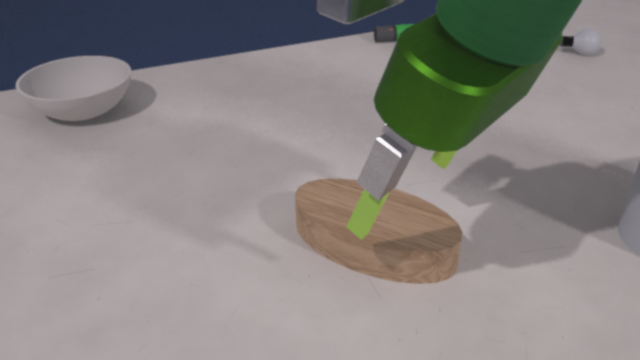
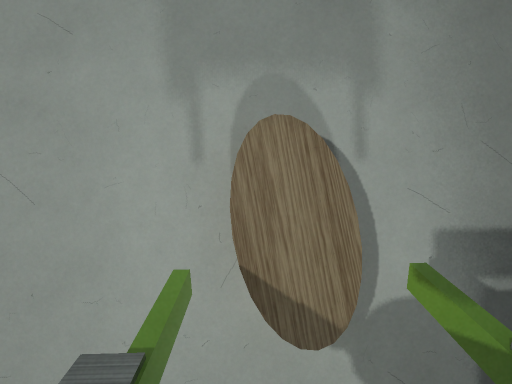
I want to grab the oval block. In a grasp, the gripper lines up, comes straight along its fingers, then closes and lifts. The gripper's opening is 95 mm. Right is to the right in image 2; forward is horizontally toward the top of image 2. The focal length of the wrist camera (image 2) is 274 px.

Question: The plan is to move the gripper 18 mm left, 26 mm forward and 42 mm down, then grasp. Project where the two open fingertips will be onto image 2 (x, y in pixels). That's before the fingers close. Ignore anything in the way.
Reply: [179, 221] and [336, 217]

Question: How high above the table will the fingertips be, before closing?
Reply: 12 mm

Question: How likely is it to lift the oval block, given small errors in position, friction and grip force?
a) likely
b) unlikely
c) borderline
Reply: b
